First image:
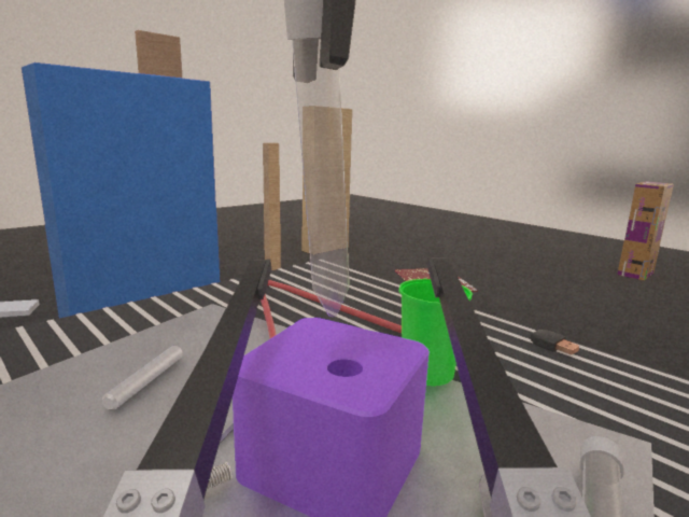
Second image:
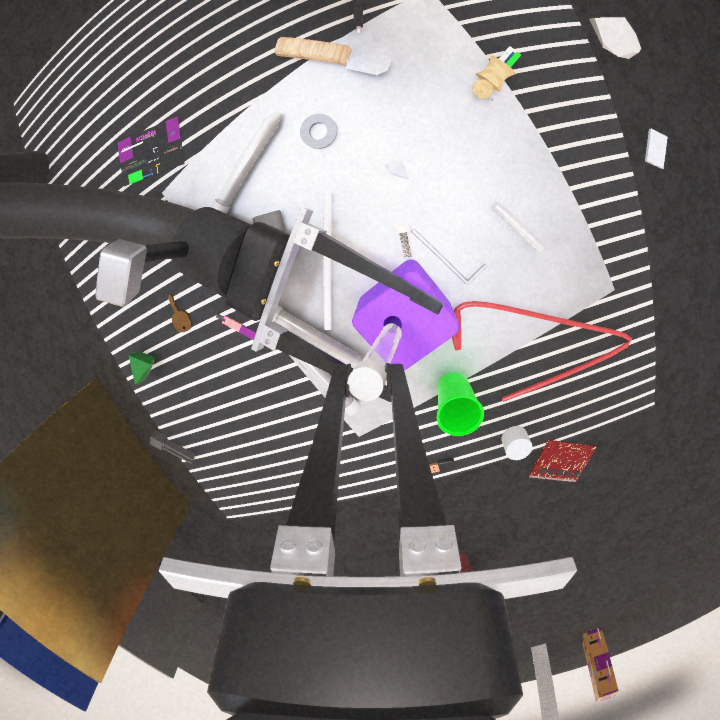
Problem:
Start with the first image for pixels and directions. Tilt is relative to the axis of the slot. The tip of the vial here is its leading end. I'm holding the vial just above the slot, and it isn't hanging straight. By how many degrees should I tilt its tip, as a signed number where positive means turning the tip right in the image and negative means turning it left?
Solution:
-4°

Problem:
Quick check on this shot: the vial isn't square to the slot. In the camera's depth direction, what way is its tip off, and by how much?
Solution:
Away from the camera, 8°

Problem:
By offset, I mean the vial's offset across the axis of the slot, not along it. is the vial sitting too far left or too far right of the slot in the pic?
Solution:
too far left

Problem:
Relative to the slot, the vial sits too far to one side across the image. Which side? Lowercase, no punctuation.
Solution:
left
